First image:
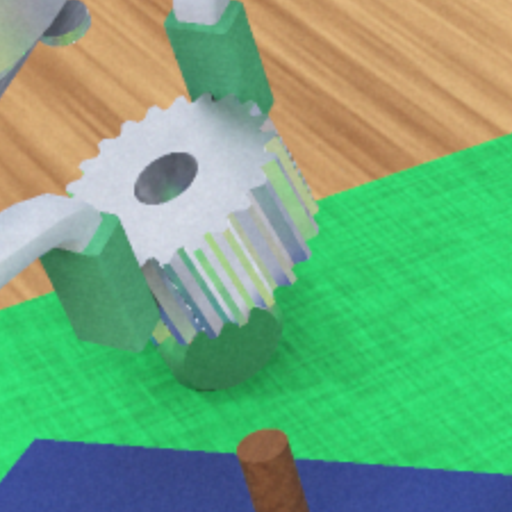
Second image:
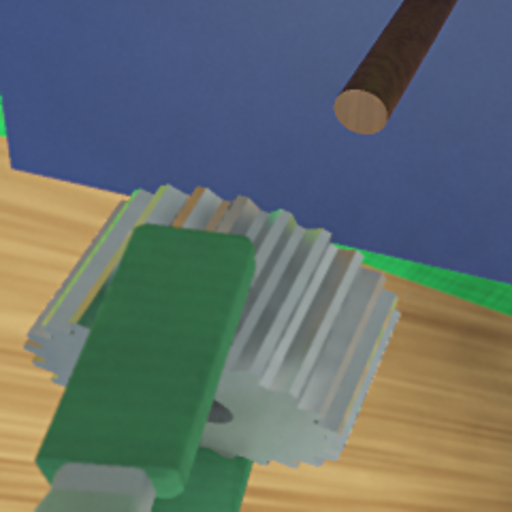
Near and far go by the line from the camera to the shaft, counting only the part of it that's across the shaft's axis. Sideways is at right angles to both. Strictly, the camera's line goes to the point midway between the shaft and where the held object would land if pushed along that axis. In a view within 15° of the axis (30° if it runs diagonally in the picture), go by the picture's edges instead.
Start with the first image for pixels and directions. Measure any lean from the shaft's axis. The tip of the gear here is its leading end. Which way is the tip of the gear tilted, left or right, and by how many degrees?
Right, 12 degrees
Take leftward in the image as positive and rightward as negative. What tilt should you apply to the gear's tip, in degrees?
12°
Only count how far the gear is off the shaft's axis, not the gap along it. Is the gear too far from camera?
Yes
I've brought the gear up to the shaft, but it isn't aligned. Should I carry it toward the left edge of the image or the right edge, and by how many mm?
The left edge, 1.0 mm
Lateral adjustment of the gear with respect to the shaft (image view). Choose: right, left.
Left
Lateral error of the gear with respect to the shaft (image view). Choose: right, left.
Right
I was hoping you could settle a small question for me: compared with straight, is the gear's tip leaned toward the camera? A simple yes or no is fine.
No
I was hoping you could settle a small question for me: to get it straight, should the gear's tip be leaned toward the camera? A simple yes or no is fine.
Yes
